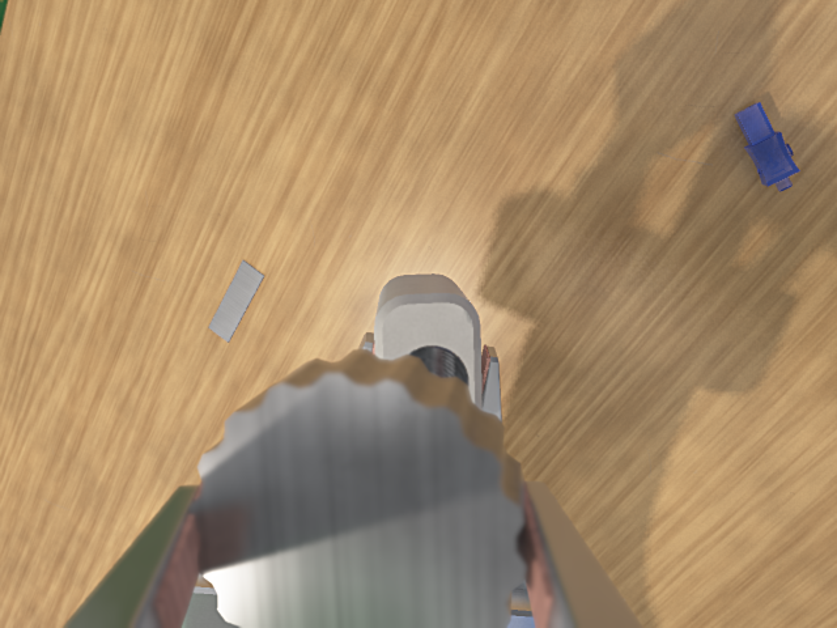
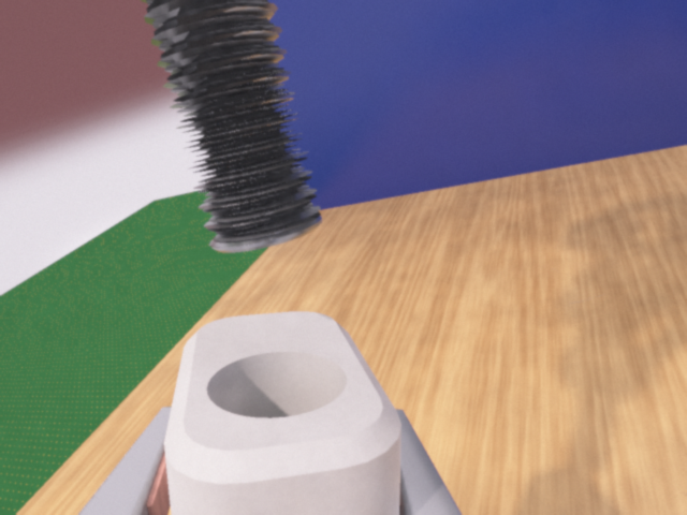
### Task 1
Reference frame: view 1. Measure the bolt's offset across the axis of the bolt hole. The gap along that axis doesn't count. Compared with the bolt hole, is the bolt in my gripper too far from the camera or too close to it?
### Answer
It's too close to the camera.
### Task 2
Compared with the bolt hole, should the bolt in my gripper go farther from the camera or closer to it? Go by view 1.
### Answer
It should go farther from the camera.
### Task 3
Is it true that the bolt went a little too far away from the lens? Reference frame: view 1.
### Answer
No
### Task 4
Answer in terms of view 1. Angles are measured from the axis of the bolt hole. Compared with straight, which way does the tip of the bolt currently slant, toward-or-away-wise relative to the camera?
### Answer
Away from the camera
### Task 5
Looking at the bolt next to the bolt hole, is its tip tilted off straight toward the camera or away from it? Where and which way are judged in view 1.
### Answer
Its tip is tilted off away from the camera.
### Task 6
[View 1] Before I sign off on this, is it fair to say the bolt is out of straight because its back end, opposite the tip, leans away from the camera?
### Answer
No
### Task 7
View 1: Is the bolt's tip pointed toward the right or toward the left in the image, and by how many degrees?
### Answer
Toward the right, 11.3°
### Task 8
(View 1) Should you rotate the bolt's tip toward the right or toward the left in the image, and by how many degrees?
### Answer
Toward the left, 11.3°
